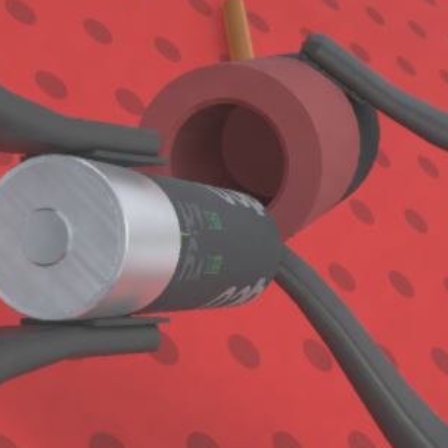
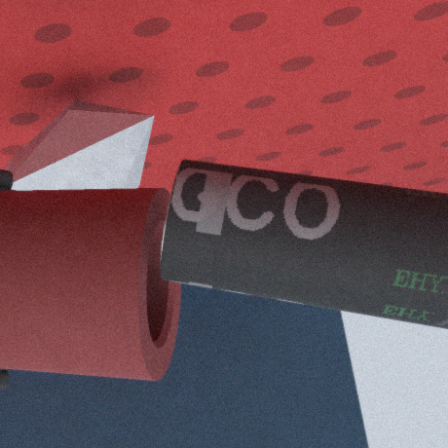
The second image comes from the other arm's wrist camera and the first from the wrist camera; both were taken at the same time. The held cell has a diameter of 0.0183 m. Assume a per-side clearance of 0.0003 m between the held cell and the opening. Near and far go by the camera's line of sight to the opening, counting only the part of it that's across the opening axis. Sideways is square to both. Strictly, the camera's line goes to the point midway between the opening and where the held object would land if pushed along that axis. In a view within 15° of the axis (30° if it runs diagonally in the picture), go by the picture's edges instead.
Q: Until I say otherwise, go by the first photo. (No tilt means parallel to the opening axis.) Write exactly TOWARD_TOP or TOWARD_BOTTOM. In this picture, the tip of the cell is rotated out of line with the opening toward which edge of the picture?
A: TOWARD_BOTTOM
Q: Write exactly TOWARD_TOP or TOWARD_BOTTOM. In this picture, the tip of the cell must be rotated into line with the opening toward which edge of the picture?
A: TOWARD_TOP
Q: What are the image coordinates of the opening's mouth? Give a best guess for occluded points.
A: (224, 163)
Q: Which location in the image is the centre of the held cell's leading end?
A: (224, 249)
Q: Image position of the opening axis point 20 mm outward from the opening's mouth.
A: (184, 180)
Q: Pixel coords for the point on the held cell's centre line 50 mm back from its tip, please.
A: (102, 240)
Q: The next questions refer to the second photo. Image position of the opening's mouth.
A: (161, 284)
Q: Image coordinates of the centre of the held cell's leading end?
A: (171, 219)
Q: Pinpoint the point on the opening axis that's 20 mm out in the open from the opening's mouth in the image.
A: (293, 288)
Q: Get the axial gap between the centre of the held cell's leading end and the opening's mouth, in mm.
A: 3 mm
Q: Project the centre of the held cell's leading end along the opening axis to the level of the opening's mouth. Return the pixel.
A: (151, 219)
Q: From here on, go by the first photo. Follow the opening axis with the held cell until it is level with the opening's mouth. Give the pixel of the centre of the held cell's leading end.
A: (230, 245)
